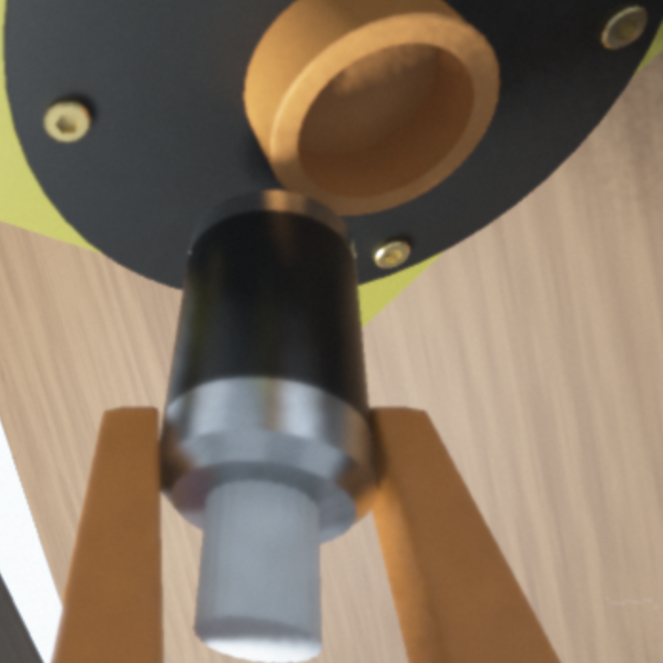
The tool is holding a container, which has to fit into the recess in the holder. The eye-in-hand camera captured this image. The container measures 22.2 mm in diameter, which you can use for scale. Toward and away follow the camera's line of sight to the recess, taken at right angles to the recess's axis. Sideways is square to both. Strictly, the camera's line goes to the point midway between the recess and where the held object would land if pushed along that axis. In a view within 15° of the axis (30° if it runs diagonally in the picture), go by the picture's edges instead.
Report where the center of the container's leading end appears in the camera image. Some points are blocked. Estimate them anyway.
(270, 243)
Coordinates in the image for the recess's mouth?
(385, 127)
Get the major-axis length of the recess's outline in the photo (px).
193
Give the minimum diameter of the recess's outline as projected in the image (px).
134
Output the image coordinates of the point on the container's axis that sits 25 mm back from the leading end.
(265, 393)
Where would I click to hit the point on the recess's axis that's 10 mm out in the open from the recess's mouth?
(419, 172)
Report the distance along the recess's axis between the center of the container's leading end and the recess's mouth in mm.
2.9 mm
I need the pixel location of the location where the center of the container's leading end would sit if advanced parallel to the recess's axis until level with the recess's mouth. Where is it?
(265, 230)
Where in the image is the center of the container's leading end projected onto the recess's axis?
(394, 139)
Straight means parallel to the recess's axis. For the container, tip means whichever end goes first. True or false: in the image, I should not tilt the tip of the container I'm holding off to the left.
False
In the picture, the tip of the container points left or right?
right
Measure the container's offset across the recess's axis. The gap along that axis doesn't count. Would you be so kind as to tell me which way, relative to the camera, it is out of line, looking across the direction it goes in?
Away from the camera
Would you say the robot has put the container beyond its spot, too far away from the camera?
Yes
